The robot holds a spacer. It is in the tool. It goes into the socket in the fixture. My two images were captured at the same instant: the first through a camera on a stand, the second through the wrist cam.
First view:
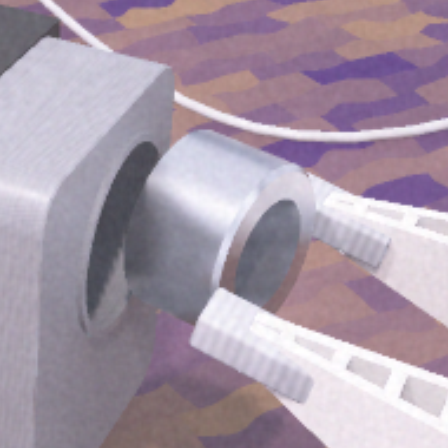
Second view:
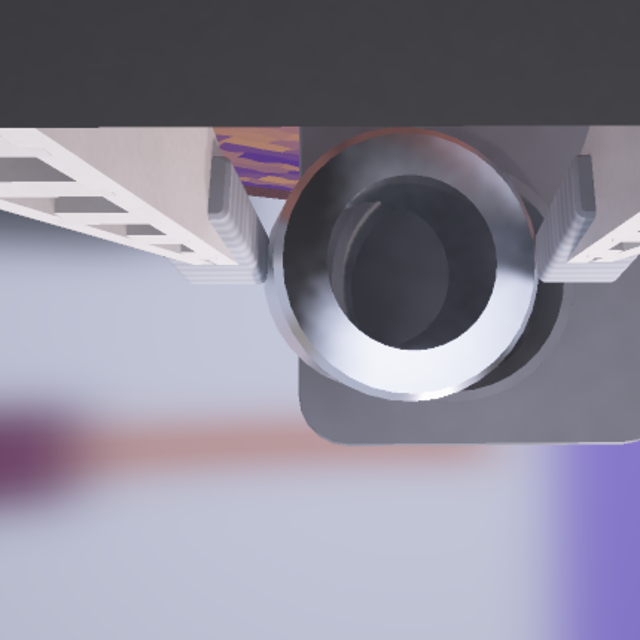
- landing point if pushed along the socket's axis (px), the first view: (148, 207)
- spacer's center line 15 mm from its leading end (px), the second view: (404, 265)
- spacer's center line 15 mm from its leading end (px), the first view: (244, 245)
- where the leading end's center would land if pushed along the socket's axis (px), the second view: (381, 277)
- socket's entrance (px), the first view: (125, 234)
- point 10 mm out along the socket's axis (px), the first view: (174, 249)
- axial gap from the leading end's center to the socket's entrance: 6 mm

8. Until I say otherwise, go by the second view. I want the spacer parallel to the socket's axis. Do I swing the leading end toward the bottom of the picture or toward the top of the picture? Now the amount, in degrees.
0.4° down
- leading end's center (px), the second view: (379, 274)
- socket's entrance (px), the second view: (453, 279)
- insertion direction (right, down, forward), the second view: [-0.01, 0.05, 1.00]
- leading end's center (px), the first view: (179, 215)

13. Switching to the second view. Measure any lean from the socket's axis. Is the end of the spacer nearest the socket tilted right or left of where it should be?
left

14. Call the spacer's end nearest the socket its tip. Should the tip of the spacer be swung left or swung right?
It should be swung right.
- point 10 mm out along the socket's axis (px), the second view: (457, 274)

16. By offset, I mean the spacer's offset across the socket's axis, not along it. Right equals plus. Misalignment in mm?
-12 mm

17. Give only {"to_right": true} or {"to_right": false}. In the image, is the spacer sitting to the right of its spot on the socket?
{"to_right": false}
